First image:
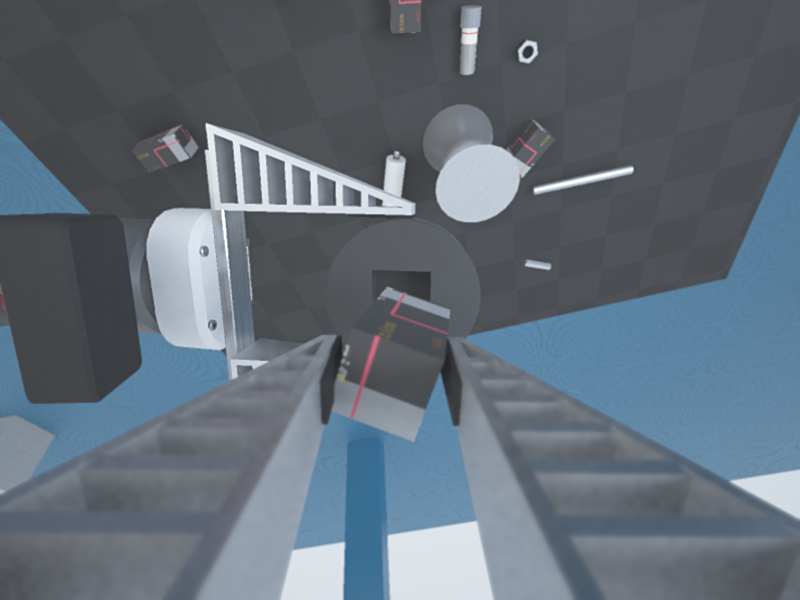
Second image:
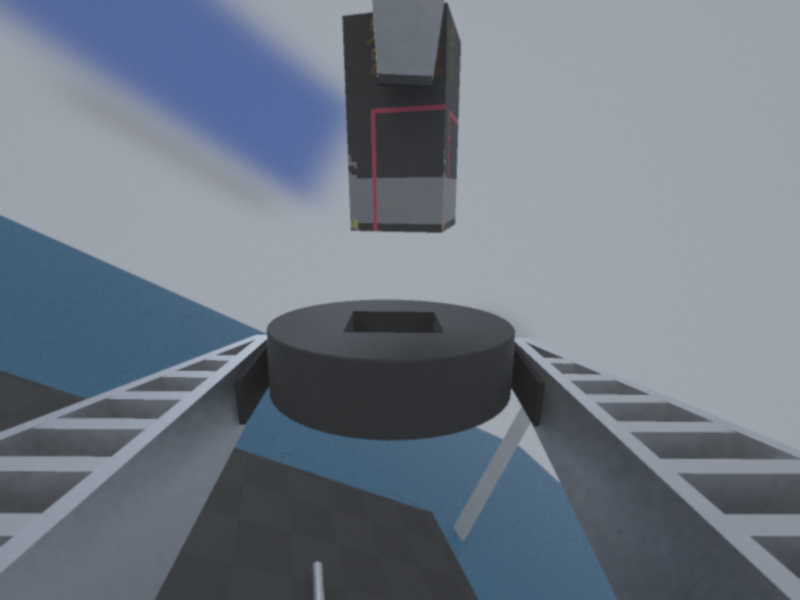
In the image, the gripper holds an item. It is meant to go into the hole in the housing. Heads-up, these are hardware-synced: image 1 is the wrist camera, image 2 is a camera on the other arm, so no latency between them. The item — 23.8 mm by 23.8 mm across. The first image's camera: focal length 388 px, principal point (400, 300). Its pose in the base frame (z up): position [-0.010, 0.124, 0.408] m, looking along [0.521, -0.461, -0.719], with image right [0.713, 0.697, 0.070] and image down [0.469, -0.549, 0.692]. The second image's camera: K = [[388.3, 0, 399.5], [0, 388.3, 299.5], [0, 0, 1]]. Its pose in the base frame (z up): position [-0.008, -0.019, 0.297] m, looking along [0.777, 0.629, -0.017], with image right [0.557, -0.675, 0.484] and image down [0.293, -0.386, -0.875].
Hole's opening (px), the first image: (400, 299)
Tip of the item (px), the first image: (408, 327)
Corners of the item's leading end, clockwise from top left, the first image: (387, 286), (450, 308), (429, 366), (369, 344)
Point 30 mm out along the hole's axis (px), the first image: (395, 322)
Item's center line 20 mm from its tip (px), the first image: (400, 346)
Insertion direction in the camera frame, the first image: [0.06, -0.26, 0.96]
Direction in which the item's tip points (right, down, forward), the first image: [0.15, -0.24, 0.96]
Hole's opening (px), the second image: (393, 320)
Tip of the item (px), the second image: (406, 227)
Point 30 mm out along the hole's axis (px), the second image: (395, 210)
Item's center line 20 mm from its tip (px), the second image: (406, 150)
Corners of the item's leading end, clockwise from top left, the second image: (350, 231), (379, 223), (455, 224), (442, 233)
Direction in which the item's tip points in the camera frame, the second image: [0.01, 0.96, 0.27]
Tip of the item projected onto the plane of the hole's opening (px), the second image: (405, 317)
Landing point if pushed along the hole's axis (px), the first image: (411, 307)
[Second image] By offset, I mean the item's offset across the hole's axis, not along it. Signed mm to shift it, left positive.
3.2 mm
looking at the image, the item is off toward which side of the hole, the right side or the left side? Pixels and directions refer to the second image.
the right side
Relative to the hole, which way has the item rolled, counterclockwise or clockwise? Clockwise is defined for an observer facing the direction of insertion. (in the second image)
Clockwise
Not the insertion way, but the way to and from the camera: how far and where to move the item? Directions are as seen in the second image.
4.5 mm closer to the camera
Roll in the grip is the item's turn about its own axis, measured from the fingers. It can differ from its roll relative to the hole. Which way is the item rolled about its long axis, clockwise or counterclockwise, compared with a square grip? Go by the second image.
Clockwise
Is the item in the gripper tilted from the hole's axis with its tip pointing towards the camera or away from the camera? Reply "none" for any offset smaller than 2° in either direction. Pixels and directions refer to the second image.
Away
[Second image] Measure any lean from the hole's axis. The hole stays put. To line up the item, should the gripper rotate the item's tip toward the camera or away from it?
Rotate the tip 5.5° toward the camera.
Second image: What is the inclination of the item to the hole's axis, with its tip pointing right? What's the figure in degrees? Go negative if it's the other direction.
1.2
